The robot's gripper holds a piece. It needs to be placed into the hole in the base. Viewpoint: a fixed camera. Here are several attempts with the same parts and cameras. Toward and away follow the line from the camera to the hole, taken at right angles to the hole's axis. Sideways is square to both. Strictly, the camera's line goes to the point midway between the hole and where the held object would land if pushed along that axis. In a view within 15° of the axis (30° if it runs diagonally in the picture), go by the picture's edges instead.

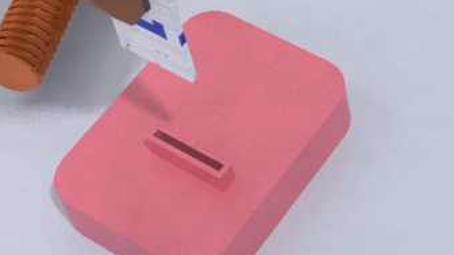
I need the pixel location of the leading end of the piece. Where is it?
[159, 62]

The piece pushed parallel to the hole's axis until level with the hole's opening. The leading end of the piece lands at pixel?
[187, 149]

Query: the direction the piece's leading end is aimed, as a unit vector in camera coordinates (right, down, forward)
[0.08, 0.67, 0.74]

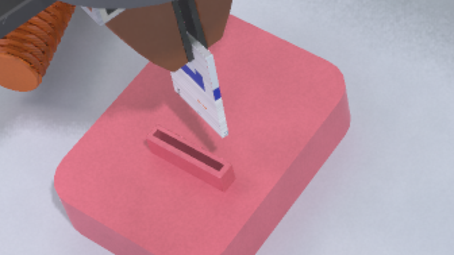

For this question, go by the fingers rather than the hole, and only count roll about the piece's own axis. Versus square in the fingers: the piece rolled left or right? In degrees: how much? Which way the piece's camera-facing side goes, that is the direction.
Left, 2 degrees

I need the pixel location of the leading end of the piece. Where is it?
[201, 112]

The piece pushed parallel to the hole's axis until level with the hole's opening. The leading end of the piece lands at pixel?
[208, 136]

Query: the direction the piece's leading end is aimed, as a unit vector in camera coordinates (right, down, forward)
[0.07, 0.75, 0.65]

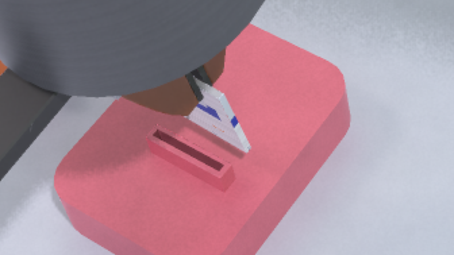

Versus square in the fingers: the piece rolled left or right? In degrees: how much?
0 degrees

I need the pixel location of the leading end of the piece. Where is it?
[216, 131]

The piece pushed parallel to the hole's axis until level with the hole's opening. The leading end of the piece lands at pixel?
[217, 135]

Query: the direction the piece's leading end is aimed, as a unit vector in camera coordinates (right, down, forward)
[0.16, 0.58, 0.80]

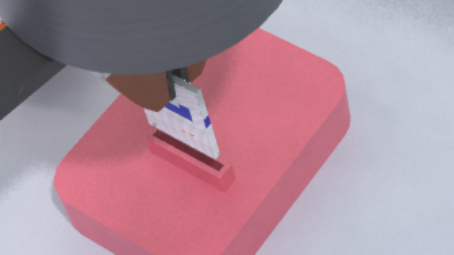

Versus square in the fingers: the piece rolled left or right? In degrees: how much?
Right, 8 degrees

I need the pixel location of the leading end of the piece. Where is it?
[184, 139]

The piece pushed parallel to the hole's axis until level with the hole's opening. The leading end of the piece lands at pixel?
[187, 149]

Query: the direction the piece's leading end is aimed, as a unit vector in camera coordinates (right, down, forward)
[0.09, 0.67, 0.74]

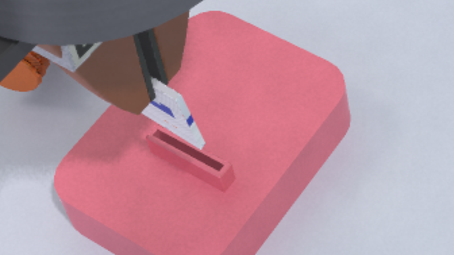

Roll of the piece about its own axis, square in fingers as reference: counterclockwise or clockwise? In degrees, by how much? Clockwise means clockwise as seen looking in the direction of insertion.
Clockwise, 1 degree

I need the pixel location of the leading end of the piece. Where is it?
[168, 125]

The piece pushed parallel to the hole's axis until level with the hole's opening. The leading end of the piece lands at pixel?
[185, 176]

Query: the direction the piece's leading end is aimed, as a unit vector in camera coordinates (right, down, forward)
[0.09, 0.51, 0.85]
